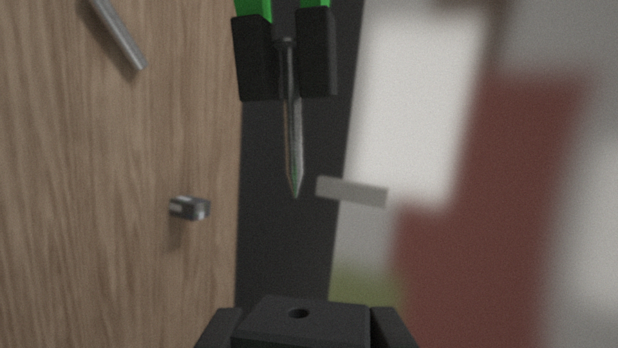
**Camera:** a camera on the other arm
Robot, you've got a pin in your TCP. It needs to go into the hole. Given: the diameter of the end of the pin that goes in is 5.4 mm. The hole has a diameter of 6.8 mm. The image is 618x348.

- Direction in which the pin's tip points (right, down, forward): [0.03, 0.99, 0.12]
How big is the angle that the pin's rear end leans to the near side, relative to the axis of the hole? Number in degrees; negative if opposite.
7
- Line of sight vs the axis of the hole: 64 degrees
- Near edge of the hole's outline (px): [298, 317]
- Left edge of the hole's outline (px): [287, 312]
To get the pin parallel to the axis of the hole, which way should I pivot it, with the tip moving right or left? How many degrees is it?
Left, 2 degrees
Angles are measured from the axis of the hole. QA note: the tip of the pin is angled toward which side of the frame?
Right
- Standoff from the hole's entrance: 37 mm
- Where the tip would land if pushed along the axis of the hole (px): [295, 314]
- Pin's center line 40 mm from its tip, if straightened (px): [295, 74]
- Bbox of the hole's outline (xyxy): [287, 307, 308, 317]
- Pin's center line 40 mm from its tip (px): [291, 69]
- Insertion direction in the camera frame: [0.00, 1.00, 0.00]
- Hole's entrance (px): [298, 312]
